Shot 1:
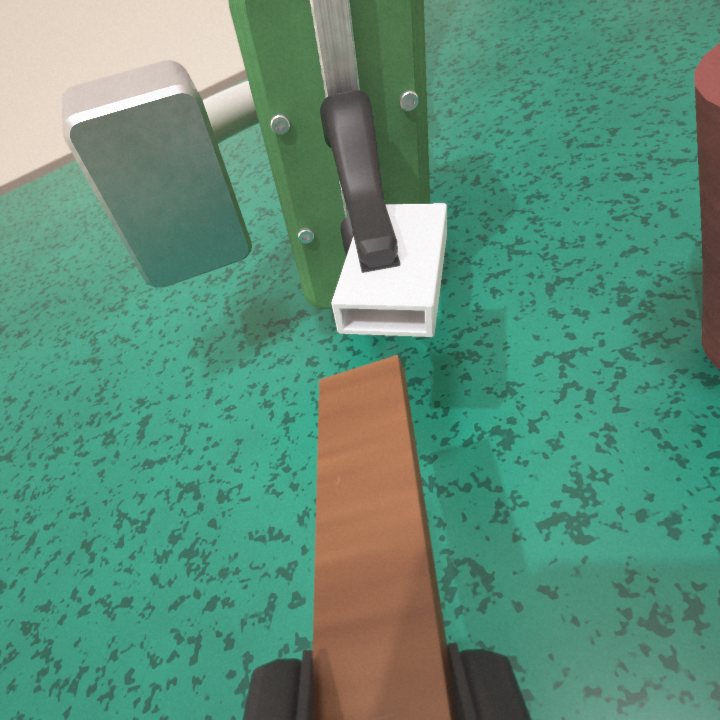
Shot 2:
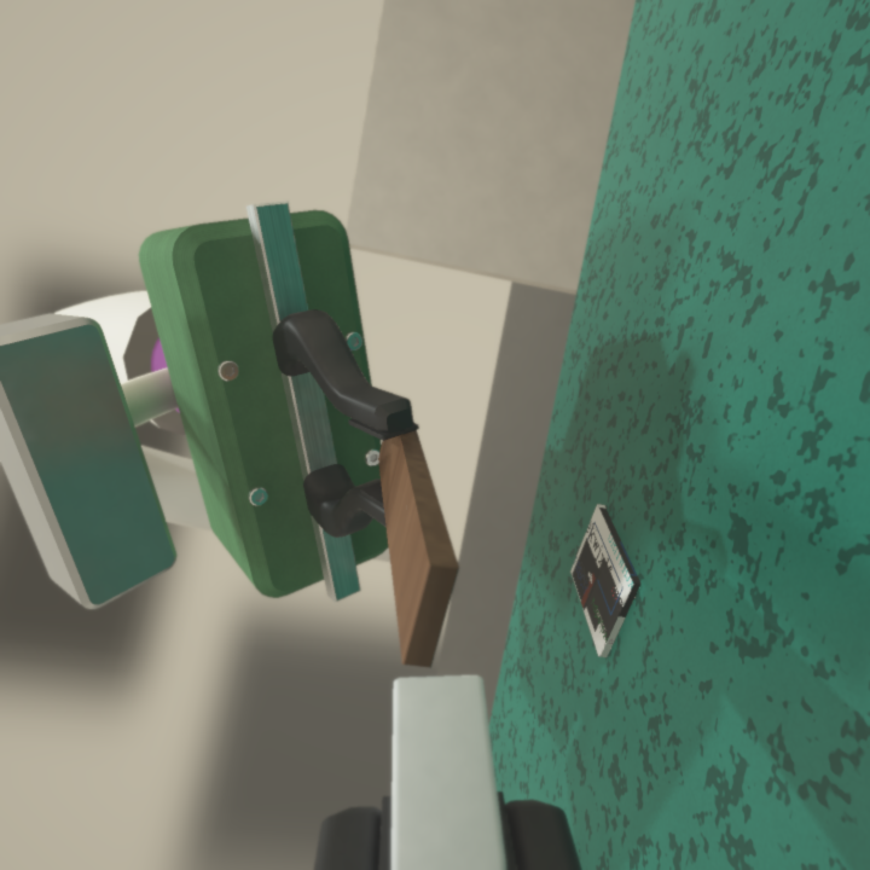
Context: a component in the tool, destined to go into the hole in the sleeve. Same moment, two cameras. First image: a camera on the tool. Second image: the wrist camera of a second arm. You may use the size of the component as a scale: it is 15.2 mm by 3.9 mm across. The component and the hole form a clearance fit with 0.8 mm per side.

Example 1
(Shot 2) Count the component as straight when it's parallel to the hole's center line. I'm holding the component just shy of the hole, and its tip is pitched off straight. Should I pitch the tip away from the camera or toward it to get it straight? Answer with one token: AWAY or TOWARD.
AWAY

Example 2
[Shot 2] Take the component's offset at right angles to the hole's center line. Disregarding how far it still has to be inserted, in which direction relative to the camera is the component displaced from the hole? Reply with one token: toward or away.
toward

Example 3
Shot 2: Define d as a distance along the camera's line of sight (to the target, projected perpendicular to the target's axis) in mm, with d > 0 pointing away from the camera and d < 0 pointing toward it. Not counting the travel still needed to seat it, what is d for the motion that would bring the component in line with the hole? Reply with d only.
1.7

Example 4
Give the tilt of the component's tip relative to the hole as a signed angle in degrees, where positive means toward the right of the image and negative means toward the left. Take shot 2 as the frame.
+5°
